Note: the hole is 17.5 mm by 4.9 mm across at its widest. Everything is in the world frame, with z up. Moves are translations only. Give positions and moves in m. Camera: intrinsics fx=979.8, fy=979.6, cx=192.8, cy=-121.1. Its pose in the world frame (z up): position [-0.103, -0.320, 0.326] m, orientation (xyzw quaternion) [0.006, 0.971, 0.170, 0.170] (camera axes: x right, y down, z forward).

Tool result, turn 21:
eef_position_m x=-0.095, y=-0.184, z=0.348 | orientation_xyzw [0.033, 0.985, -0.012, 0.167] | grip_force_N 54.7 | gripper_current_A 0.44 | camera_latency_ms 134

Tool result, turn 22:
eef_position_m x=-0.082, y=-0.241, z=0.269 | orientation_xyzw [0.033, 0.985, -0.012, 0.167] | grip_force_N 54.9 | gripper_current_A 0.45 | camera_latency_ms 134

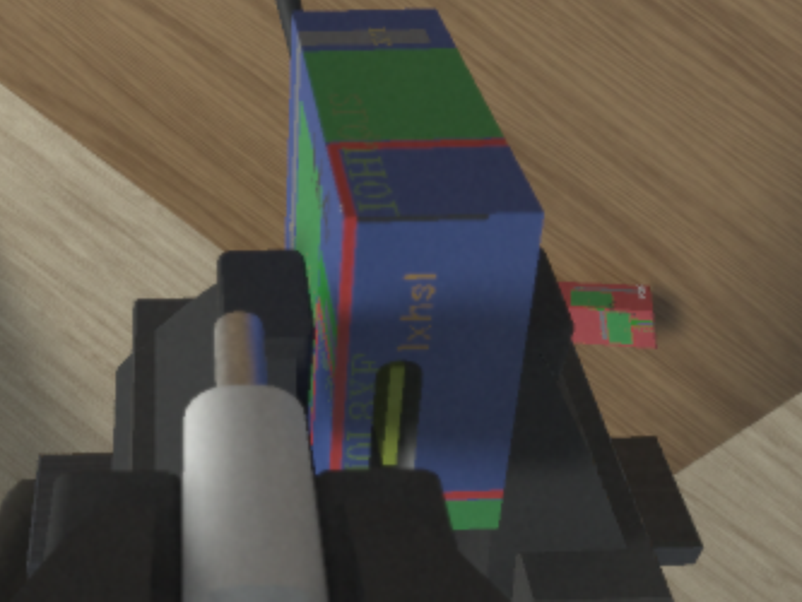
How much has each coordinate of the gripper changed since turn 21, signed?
x=0.013, y=-0.057, z=-0.079
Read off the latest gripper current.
0.45 A
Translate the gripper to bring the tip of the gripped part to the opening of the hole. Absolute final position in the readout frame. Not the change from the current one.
x=-0.097, y=-0.232, z=0.263
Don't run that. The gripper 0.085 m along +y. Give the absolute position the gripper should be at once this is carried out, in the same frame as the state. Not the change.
x=-0.082, y=-0.156, z=0.269
